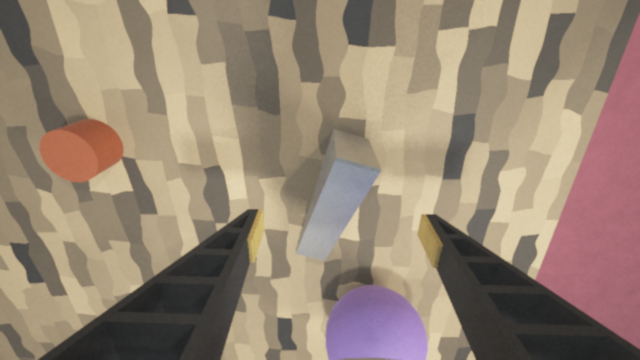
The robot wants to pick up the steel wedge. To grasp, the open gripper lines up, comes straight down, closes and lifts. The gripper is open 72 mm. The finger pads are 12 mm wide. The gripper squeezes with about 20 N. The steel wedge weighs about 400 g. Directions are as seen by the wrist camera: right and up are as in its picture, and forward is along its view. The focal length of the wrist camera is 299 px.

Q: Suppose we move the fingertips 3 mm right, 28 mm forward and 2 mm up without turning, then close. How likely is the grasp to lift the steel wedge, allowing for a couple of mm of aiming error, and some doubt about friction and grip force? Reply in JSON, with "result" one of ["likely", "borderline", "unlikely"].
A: {"result": "borderline"}
